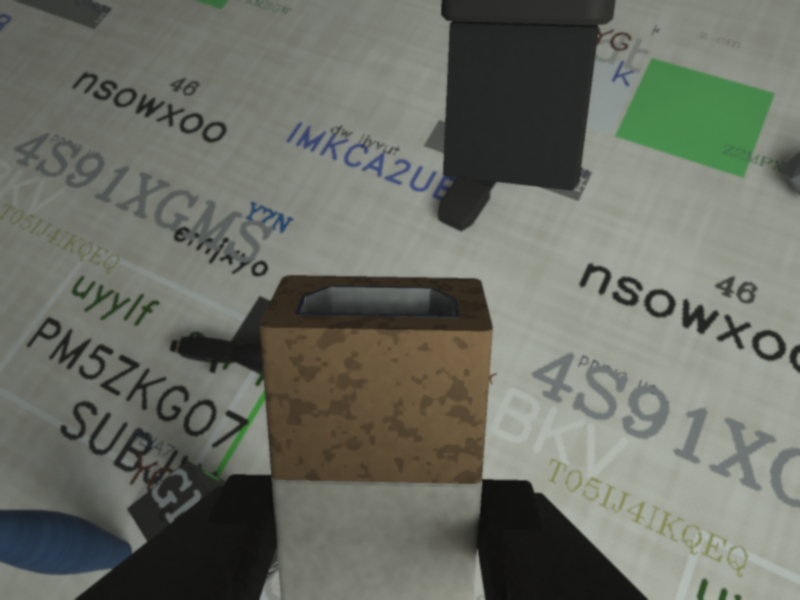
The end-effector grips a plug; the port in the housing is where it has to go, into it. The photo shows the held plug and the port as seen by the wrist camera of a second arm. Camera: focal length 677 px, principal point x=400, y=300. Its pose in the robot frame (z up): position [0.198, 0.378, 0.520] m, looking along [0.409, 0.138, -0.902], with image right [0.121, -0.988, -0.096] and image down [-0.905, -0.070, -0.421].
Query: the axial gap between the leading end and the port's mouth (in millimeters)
10.7
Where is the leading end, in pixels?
x=512, y=177
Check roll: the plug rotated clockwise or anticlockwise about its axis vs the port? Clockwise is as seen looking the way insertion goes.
clockwise
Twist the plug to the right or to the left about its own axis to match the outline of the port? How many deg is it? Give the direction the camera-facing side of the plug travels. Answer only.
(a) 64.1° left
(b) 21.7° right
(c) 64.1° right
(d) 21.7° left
b
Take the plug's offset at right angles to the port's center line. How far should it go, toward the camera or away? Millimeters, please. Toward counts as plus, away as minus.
+15.7 mm
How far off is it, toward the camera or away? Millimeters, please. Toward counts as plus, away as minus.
-15.7 mm
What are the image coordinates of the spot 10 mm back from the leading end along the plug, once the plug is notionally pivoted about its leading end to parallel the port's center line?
x=519, y=94
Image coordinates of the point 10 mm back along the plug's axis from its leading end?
x=520, y=94
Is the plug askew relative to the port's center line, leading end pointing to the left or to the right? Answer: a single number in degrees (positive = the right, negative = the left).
-0.6
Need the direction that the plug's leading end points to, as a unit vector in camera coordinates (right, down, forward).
[-0.02, 0.92, 0.40]
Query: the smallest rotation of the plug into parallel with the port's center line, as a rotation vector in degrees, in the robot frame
[0, 0, 0]
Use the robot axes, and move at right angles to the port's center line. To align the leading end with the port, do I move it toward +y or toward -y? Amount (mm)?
13.9 mm +y
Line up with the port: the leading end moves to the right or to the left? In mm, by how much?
15.1 mm left
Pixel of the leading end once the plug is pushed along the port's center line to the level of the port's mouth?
x=506, y=258
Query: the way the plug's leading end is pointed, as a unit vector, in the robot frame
[-0.67, 0.01, -0.74]
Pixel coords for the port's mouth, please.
x=378, y=300
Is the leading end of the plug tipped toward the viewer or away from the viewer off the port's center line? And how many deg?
0.3° away
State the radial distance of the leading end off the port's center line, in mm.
21.8
